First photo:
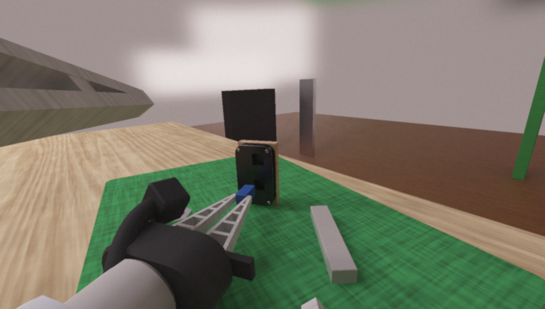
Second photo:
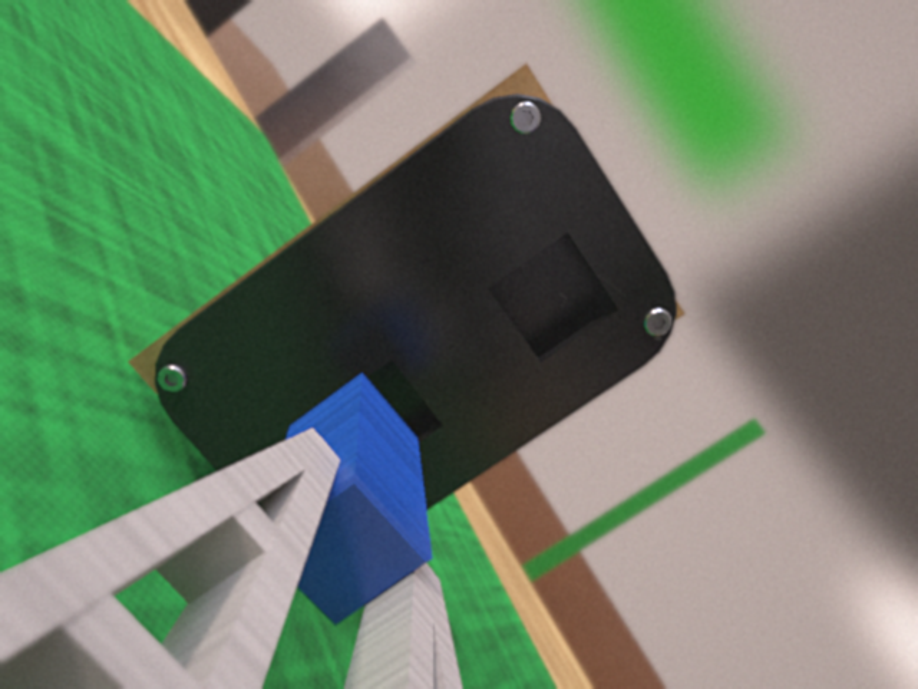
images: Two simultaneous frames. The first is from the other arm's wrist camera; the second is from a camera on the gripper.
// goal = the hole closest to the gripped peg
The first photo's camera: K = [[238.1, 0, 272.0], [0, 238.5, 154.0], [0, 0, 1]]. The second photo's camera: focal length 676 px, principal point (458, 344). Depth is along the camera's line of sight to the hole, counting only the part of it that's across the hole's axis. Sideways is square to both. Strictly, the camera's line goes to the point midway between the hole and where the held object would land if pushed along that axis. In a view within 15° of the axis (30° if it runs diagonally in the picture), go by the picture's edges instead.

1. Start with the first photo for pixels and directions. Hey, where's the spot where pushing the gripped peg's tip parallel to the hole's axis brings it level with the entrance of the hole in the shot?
(255, 184)
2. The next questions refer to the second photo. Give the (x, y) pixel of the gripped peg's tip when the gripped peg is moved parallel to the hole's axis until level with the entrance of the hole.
(365, 392)
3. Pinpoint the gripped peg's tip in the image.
(354, 430)
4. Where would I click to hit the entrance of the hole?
(383, 417)
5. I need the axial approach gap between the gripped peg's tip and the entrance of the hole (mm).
15.3 mm
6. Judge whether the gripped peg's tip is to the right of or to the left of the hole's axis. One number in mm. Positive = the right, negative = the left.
-3.6
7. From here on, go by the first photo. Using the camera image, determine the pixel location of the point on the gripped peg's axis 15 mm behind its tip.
(245, 194)
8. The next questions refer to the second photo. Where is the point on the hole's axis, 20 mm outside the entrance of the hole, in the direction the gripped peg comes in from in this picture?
(371, 473)
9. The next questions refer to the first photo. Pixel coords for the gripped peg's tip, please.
(250, 189)
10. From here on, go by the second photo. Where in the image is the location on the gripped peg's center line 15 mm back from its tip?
(350, 485)
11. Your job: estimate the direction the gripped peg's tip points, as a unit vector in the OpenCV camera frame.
[-0.11, -0.30, 0.95]
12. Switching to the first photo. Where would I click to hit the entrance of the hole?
(259, 185)
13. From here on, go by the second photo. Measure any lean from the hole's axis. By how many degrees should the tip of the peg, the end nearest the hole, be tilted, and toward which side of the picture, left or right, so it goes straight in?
5° to the right
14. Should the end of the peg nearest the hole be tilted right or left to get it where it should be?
right
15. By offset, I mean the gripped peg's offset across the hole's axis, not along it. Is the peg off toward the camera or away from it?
toward
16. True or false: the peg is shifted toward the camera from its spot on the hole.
True
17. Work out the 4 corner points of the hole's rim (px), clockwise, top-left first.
(322, 408), (391, 359), (443, 426), (375, 472)
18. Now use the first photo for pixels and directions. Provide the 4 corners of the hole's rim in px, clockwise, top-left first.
(253, 179), (264, 180), (264, 190), (254, 189)
